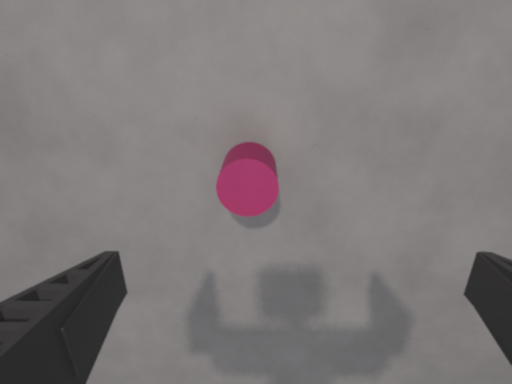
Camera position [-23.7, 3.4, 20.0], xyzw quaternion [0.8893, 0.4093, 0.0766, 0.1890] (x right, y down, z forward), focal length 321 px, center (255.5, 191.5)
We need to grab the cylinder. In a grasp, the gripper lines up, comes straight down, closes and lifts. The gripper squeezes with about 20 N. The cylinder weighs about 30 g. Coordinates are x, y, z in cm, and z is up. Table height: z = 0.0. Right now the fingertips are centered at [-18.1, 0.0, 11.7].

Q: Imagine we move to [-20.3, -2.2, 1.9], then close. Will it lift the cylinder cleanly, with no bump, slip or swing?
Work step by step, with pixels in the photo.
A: Open fingertips: [136, 166] and [319, 165]
Their height above the table: 1.9 cm
Way in: clear.
The fingers overlap it by 1.6 cm from their tips.
Width at the pads: 3.4 cm
Once gripped, the pads press on it head-on.
Weight: about 30 g
Center of mass: [248, 177], 0.8 cm horizontally from the middle of where it's gripped
The pads can hold that.
Answer: Yes
